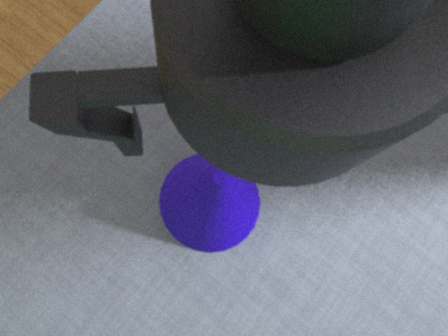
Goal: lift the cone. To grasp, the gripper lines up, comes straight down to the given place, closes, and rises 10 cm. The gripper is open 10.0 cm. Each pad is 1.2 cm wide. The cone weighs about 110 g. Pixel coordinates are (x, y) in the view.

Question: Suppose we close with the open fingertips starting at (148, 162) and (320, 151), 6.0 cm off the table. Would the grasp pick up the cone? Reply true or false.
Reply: false
